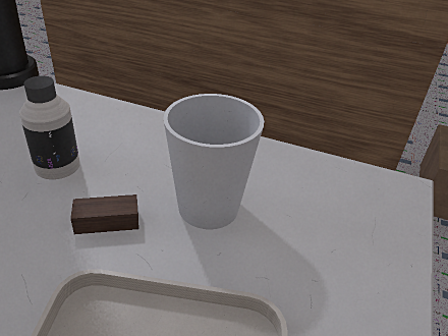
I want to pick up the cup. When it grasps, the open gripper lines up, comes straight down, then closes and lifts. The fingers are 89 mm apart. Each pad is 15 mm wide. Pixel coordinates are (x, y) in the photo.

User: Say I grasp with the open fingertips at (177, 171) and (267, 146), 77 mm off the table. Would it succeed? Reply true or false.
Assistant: true
